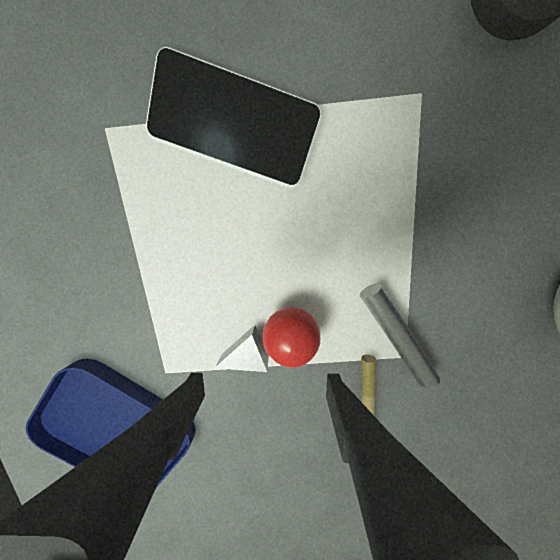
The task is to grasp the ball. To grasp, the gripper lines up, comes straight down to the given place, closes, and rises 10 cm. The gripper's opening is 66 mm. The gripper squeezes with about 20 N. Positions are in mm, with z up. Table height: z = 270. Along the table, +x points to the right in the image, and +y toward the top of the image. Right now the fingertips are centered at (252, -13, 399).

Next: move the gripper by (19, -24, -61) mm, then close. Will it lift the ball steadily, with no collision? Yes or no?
No
